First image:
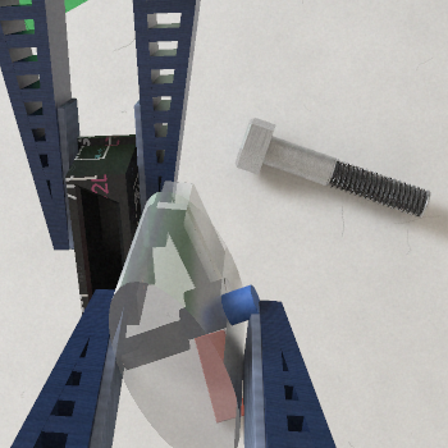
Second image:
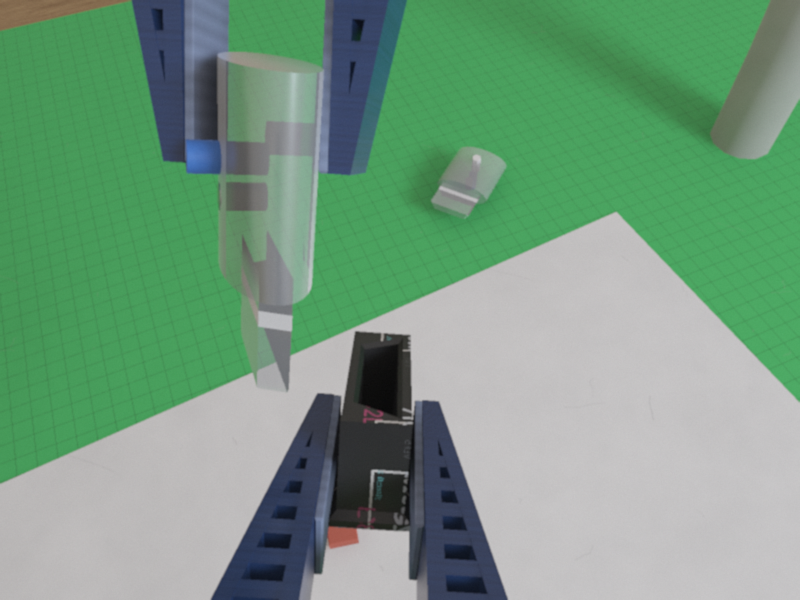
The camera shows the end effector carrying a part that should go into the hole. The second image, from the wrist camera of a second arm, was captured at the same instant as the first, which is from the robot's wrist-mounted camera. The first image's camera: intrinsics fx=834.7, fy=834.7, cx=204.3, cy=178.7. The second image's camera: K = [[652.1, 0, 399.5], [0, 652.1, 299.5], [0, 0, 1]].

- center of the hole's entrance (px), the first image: (103, 253)
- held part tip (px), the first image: (202, 229)
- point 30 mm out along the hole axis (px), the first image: (82, 315)
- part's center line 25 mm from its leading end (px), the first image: (193, 279)
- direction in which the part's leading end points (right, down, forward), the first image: [0.07, -0.36, 0.93]
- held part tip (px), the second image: (261, 359)
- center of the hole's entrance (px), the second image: (380, 372)
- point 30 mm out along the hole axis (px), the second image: (388, 248)
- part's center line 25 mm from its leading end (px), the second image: (264, 249)
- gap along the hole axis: 5.9 mm
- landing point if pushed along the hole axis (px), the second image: (262, 383)
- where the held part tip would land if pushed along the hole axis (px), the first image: (203, 219)
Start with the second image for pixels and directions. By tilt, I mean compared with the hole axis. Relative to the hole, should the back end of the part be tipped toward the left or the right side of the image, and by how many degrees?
Toward the left side, 2 degrees
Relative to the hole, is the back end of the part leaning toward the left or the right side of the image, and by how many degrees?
Toward the right side, 2 degrees
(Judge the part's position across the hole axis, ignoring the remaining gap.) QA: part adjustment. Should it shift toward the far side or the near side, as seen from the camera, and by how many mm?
Far side, 5.9 mm
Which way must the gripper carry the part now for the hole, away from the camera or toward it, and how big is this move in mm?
Away from the camera, 5.9 mm.
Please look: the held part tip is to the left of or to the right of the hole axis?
left
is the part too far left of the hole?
yes
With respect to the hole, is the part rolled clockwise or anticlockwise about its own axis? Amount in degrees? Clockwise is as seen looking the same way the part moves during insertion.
20° anticlockwise
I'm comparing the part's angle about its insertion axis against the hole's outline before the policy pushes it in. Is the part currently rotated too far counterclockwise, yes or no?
Yes.
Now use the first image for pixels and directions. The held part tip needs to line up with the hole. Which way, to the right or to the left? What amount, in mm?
22.1 mm left
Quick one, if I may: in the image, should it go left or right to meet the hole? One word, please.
left
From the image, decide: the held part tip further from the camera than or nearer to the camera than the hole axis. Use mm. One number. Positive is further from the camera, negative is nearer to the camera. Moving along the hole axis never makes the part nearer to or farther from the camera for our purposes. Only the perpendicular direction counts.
-15.2
